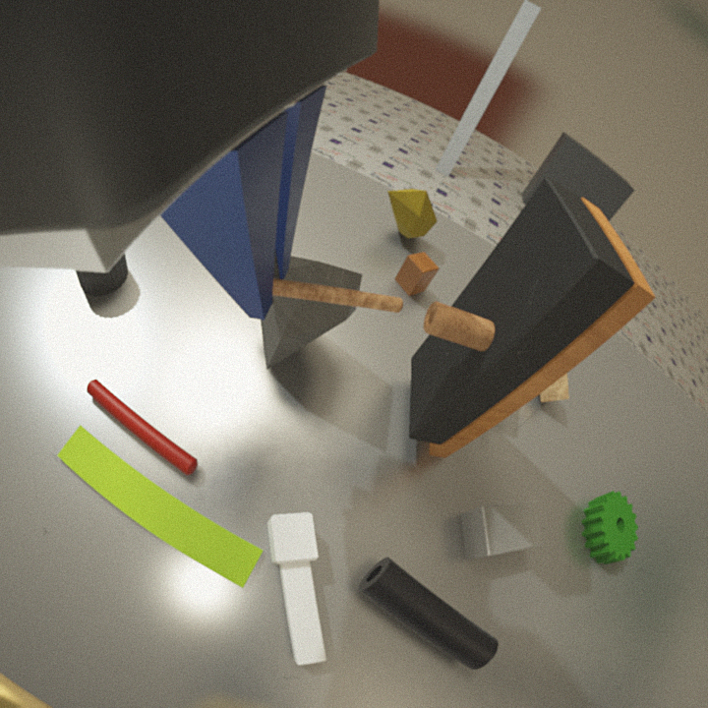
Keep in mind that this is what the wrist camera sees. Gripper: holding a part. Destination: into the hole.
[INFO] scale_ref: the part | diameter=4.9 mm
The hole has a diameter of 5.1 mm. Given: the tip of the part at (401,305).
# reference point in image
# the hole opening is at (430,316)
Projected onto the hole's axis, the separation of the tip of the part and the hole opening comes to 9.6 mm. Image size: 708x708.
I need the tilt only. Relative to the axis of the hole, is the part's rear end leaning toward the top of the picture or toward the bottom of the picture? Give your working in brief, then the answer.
Tip at (401,305)
30 mm back along its center line: (306,291)
If it were straight, that would be at (308,277)
The difference has a component of 14.0 px toward the bottom of the picture
At about 3.36 px/mm, that's 14.0 / 3.36 = 4.2 mm
Its rear end leans asin(4.2 / 30) = 8° that way, so its tip points toward the top of the picture
Answer: down
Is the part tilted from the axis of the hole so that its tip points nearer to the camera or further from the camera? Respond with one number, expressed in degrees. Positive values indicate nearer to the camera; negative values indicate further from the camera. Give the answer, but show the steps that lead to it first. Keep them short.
If it were straight, the part would be seen about 75° from end-on
It's seen about 67° from end-on
Its rear end leans 75 - 67 = 8° nearer to the camera, so its tip points further from the camera
Answer: -8
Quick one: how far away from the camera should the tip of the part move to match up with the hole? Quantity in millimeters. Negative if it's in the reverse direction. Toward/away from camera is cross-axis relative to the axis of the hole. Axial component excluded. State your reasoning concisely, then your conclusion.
Tip at (401,305), hole at (430,316)
Gap along the axis ≈ 9.6 mm
Pushed straight in, it lands at (428,314)
Its miss has a component of 2.5 px further from the camera
Scale that way ≈ 1.08 px/mm
Offset = 2.5 / 1.08 = 2.3 mm
Answer: -2.3
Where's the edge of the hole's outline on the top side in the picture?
(432,309)
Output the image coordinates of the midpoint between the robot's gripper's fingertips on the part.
(270,294)
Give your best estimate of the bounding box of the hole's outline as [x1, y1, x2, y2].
[426, 309, 433, 324]
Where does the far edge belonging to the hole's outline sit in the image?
(427,316)
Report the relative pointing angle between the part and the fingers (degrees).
74 degrees
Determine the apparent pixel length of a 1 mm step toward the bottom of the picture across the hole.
3.2
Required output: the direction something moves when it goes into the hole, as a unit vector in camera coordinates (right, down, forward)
[0.95, 0.27, 0.18]
